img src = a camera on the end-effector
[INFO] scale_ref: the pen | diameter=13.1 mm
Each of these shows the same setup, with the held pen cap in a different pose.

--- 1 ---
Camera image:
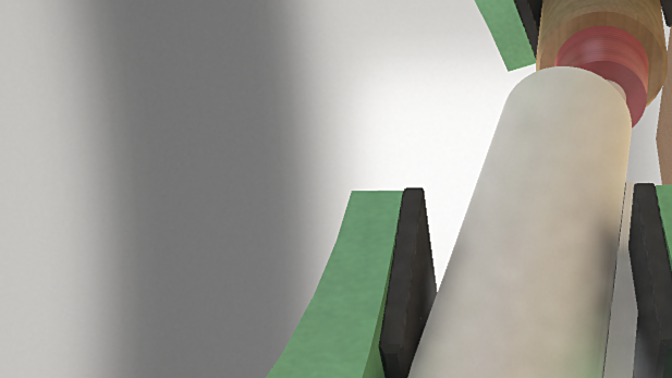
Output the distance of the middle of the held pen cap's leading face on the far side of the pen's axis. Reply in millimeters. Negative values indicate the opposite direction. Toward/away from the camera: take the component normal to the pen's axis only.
-2.1

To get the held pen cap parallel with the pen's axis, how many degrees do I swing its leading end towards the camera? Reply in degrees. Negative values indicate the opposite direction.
+1

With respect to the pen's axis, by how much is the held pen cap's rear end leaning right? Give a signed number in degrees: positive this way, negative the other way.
-5

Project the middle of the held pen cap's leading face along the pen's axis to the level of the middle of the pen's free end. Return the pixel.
(567, 109)

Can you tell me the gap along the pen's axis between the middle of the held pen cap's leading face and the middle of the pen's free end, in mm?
3.5 mm

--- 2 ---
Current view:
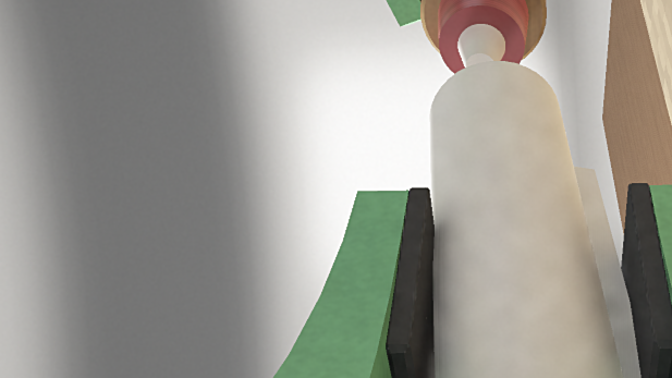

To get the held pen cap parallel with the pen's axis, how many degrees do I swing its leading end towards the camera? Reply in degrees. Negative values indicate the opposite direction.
+1

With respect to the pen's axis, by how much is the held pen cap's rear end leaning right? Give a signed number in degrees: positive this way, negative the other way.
+5

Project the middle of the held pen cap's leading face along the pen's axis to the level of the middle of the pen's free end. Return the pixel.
(496, 67)

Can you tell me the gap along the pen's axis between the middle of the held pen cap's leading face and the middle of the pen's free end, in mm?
12.2 mm
